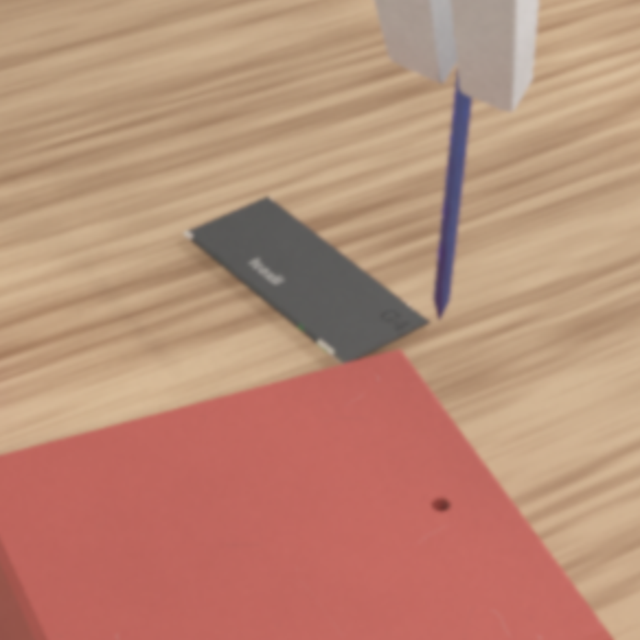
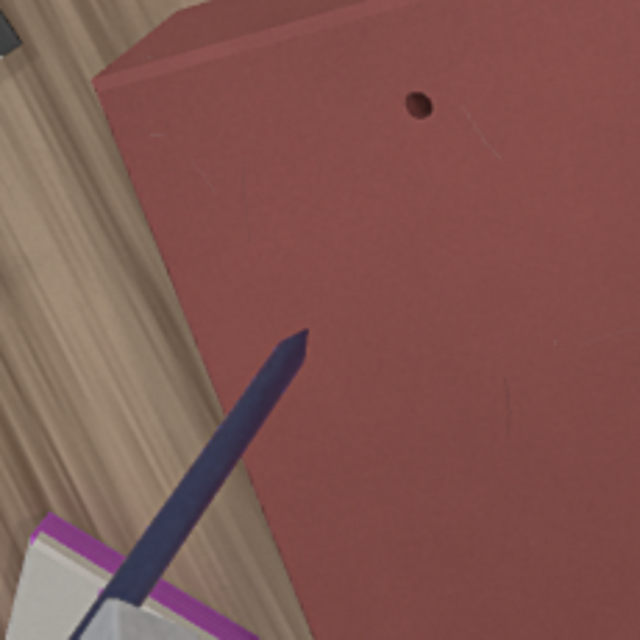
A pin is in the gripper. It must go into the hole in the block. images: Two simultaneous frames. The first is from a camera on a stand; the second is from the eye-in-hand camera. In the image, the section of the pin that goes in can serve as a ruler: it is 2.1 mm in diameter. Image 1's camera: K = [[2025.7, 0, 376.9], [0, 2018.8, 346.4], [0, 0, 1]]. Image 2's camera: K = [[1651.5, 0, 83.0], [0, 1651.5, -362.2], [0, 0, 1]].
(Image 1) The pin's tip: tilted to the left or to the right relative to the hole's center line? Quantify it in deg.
0.0 degrees
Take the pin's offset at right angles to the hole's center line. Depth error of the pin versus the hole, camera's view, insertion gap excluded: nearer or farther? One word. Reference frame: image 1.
nearer
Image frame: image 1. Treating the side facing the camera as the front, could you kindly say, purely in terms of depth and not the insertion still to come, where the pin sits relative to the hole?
In front of it
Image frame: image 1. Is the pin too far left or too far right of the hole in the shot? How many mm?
Left, 3 mm
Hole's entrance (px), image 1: (440, 504)
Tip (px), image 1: (439, 319)
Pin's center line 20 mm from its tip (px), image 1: (453, 183)
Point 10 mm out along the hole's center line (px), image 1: (447, 448)
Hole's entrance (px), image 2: (418, 106)
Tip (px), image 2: (306, 330)
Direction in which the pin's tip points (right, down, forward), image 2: [0.46, -0.13, 0.88]
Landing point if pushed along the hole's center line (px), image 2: (435, 143)
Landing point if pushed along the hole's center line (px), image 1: (418, 512)
